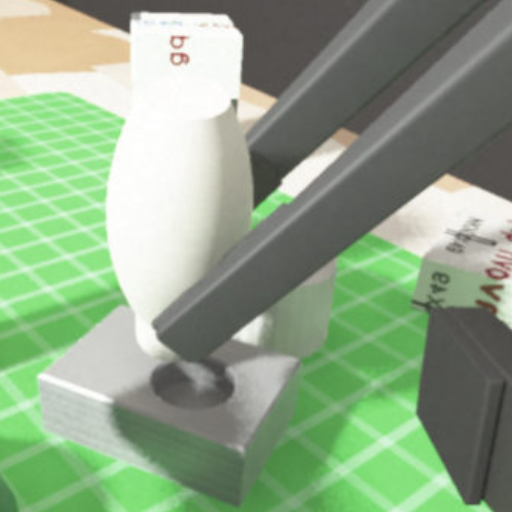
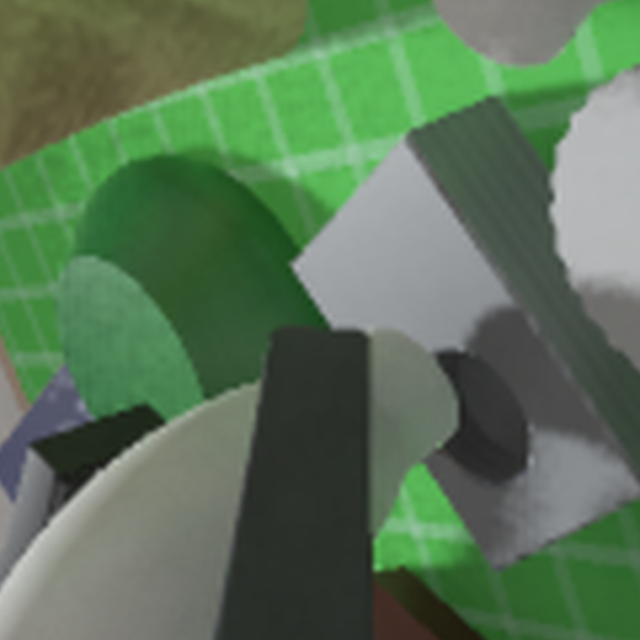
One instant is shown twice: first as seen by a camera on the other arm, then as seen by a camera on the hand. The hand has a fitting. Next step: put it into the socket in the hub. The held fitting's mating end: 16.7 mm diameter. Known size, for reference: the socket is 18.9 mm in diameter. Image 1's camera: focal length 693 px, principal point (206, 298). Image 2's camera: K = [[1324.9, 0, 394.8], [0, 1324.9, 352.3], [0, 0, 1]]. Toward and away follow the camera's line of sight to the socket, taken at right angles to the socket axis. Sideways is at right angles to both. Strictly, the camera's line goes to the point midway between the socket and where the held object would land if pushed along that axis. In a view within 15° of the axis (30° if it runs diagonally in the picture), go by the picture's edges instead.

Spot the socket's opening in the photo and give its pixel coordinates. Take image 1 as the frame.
(194, 380)

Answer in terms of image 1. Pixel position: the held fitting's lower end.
(173, 336)

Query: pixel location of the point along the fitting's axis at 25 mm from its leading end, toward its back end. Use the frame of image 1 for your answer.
(177, 253)

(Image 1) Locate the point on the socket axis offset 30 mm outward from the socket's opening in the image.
(198, 265)

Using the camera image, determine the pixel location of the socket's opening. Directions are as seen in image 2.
(470, 419)

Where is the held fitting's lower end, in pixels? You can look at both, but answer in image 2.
(412, 380)

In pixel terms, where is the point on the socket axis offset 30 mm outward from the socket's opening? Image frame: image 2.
(297, 529)

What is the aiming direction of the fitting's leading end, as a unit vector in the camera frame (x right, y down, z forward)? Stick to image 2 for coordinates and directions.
[0.70, -0.56, 0.45]

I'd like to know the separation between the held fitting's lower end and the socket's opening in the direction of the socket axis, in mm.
7.2 mm

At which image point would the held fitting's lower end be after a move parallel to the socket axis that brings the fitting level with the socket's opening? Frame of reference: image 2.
(452, 356)

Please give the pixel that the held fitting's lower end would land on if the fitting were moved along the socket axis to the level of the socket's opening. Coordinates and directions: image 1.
(172, 361)

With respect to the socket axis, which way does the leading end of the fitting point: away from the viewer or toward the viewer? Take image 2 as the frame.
toward

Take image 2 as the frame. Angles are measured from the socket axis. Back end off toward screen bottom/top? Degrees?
Toward screen bottom, 7°

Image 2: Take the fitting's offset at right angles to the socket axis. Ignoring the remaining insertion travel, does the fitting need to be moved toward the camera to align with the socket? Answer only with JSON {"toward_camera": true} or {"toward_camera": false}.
{"toward_camera": false}

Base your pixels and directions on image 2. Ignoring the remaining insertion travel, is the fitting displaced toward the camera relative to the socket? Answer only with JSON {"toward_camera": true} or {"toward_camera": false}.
{"toward_camera": true}

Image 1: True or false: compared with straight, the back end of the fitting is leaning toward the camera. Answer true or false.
true

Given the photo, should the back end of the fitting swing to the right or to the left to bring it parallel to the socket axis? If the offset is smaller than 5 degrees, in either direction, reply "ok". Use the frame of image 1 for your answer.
ok
